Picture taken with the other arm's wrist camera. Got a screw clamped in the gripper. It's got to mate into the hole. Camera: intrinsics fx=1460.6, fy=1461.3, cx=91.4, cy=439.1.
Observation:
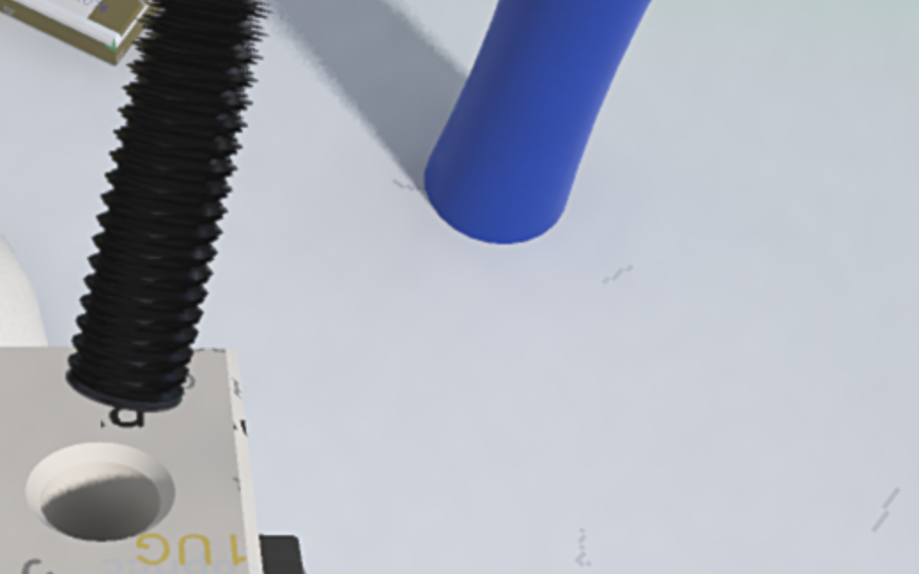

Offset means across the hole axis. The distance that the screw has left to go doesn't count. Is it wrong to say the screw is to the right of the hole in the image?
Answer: No
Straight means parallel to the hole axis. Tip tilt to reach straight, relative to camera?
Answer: 19.0° away from the camera.
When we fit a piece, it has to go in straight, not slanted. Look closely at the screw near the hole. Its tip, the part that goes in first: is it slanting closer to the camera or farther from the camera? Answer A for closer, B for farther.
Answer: A
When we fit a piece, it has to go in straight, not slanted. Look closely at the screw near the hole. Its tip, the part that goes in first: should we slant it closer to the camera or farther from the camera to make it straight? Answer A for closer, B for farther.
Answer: B
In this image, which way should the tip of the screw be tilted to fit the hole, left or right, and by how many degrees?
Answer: Right, 10.4 degrees
